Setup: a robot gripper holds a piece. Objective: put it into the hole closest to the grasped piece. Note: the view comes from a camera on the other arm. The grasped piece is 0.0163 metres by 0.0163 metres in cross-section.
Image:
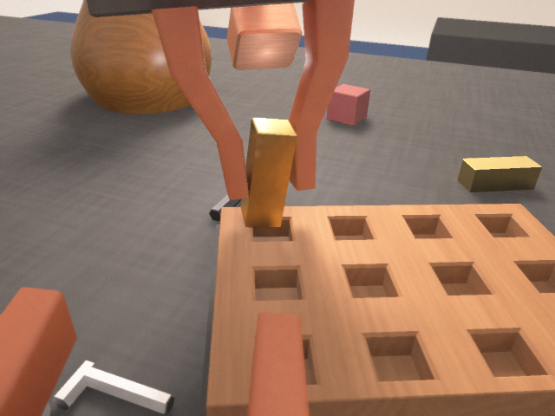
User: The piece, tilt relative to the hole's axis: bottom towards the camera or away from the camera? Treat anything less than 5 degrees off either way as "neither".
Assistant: neither
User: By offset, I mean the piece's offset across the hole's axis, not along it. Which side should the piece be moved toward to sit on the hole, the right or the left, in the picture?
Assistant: right
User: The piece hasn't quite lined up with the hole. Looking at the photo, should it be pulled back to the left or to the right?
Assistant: It should be pulled back to the right.
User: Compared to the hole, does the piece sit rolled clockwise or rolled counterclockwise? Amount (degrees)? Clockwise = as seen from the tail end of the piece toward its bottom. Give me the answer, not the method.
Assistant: Counterclockwise, 8 degrees
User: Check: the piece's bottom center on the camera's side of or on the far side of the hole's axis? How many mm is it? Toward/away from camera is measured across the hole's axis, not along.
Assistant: Far side, 7 mm
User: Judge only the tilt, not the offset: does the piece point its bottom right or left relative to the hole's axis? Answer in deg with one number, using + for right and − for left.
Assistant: -7
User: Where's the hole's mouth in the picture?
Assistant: (272, 228)
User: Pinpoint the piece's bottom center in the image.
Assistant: (259, 218)
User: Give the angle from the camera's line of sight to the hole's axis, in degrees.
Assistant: 56 degrees
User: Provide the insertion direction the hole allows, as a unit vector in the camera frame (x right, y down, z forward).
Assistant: [-0.03, 0.85, 0.52]
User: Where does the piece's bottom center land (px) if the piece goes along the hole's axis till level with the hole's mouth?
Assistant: (259, 220)
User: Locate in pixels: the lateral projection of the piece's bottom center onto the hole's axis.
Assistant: (272, 226)
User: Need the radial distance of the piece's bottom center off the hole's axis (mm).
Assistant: 9 mm
